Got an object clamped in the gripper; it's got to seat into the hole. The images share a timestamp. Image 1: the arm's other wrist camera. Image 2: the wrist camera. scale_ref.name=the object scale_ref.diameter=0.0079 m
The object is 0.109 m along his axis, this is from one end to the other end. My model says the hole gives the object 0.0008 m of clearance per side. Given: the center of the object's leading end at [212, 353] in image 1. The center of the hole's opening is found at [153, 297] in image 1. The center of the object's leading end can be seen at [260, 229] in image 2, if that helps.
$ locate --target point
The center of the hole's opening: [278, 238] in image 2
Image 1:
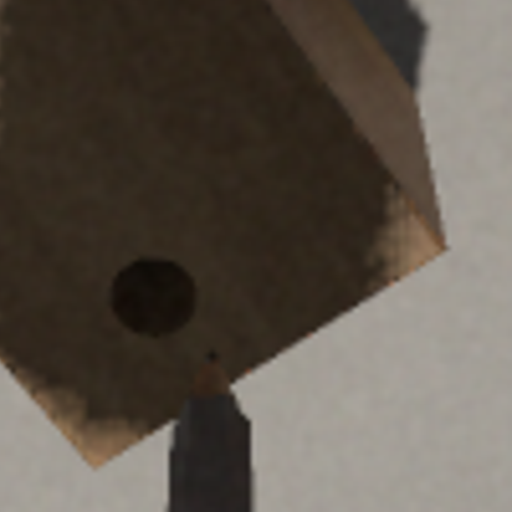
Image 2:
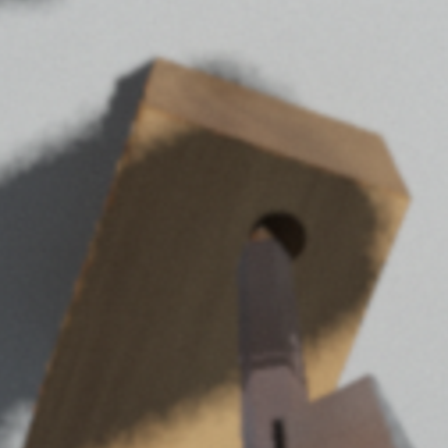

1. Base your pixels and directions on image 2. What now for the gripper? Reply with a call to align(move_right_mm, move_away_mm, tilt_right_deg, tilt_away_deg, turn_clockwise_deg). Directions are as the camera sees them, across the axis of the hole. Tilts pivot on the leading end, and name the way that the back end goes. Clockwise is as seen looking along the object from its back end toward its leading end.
align(2.8, 5.8, 0, 0, 0)
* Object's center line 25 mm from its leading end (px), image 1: [210, 478]
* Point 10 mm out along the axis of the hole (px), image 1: [151, 340]
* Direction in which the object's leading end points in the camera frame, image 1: [0.00, -0.53, 0.85]
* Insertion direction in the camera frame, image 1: [0.00, -0.53, 0.85]
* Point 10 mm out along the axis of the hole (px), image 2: [280, 257]
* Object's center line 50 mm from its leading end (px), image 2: [271, 357]
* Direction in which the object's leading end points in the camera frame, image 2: [0.02, -0.19, 0.98]
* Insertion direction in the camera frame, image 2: [0.02, -0.19, 0.98]
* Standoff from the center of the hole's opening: 12.1 mm
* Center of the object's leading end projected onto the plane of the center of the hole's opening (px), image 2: [258, 206]
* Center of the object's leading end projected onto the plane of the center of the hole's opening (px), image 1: [212, 301]
